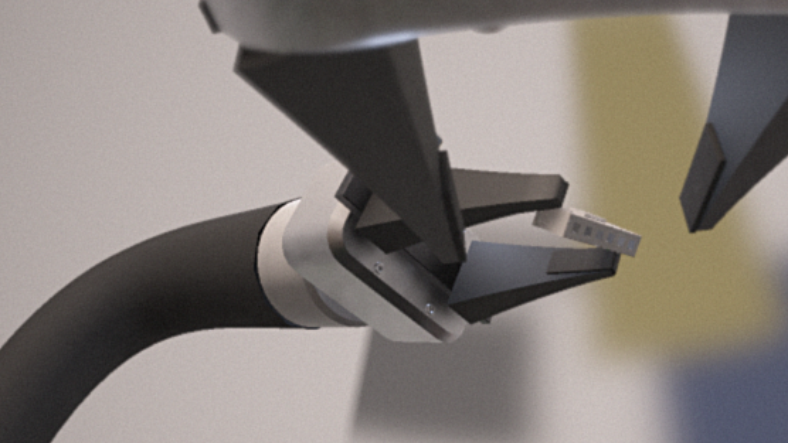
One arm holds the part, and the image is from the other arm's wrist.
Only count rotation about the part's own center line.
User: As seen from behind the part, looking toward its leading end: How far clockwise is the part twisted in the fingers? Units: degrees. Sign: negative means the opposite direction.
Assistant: 25

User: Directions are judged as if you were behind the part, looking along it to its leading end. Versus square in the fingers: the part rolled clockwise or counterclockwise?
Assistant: Clockwise

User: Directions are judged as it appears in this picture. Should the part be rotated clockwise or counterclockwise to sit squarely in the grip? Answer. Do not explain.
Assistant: Clockwise
